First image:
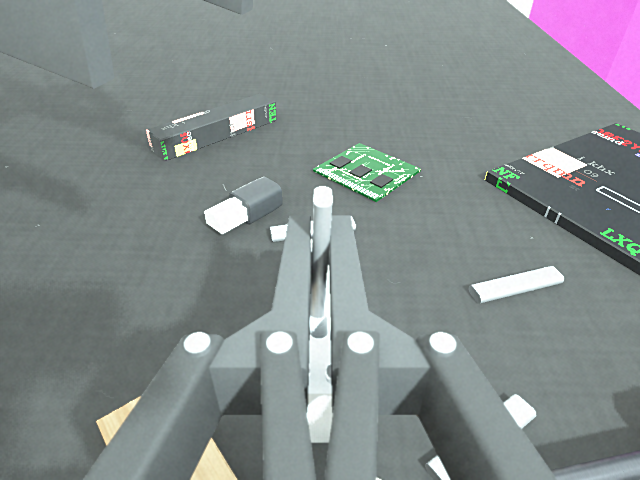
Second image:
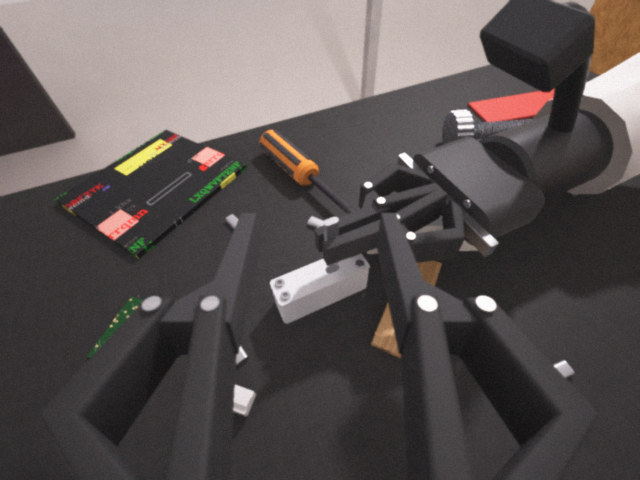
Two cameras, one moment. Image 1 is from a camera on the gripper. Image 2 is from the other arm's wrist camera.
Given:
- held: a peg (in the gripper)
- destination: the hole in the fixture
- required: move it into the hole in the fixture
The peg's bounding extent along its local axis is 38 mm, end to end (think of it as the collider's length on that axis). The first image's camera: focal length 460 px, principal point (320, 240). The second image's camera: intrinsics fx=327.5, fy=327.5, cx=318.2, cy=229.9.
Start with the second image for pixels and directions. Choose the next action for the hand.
Move the peg 0.6 mm farther from the camera. Then guide it straight in.
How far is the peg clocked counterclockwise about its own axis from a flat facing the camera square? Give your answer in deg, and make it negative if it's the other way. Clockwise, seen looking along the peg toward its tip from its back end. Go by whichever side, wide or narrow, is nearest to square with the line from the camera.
25
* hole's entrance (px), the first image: (318, 325)
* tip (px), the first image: (317, 307)
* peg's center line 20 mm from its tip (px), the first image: (320, 254)
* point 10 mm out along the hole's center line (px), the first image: (319, 302)
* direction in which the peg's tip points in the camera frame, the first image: [-0.04, 0.77, 0.64]
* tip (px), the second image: (332, 262)
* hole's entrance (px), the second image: (332, 268)
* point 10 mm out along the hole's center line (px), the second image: (332, 259)
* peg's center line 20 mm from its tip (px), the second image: (331, 242)
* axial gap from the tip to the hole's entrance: 7.6 mm
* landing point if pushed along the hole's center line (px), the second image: (332, 269)
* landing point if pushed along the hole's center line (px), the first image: (317, 324)
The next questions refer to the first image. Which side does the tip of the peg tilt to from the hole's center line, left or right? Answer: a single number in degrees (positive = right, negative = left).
-1
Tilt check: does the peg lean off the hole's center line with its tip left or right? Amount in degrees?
1 degree left
